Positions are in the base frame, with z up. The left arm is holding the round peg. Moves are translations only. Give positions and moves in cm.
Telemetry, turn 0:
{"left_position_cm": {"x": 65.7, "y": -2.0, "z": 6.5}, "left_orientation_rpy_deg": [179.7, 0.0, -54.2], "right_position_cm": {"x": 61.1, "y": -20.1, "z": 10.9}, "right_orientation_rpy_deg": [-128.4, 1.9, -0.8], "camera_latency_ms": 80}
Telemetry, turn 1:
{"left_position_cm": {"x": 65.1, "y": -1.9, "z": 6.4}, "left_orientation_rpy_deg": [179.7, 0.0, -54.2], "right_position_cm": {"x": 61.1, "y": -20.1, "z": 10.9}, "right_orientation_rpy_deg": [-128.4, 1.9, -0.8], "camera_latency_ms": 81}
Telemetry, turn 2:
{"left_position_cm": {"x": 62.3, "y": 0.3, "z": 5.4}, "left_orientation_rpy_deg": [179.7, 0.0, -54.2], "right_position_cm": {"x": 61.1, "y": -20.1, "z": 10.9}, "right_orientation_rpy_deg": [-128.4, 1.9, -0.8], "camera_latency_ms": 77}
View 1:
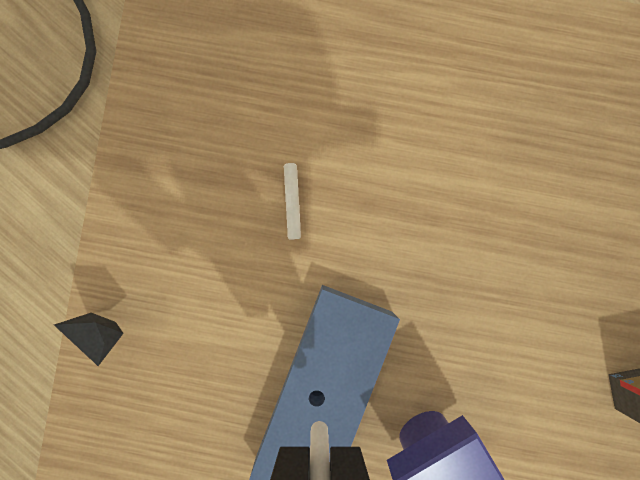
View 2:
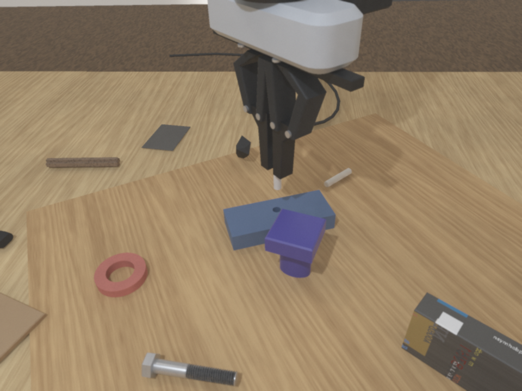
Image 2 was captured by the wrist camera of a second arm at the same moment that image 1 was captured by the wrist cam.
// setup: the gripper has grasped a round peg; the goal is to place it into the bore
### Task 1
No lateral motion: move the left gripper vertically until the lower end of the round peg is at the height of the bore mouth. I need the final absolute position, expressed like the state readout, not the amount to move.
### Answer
{"x": 62.3, "y": 0.3, "z": 3.2}

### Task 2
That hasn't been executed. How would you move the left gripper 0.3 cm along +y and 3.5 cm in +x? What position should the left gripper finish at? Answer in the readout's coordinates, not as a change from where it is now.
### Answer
{"x": 65.8, "y": 0.6, "z": 5.4}

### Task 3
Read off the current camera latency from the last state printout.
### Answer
77 ms
